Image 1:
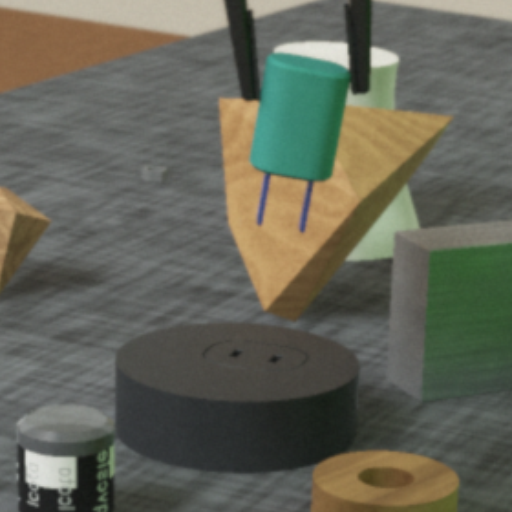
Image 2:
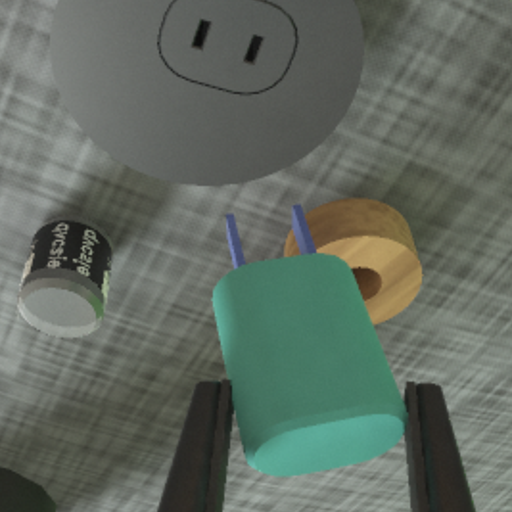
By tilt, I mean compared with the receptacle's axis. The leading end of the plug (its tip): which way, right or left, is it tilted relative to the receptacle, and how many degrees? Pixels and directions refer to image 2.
Left, 8°

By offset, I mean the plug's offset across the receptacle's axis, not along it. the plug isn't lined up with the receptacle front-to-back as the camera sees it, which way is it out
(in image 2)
back, away from the camera

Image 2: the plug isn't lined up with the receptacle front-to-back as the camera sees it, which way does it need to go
forward, toward the camera

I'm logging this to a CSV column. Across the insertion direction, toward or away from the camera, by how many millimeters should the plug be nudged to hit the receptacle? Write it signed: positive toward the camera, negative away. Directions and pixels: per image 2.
14.2

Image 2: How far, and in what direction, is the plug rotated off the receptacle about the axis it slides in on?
20 degrees counterclockwise

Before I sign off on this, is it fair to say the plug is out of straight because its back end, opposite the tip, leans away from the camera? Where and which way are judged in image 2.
Yes

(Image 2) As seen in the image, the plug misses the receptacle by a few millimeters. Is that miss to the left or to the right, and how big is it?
To the right, 5.7 mm
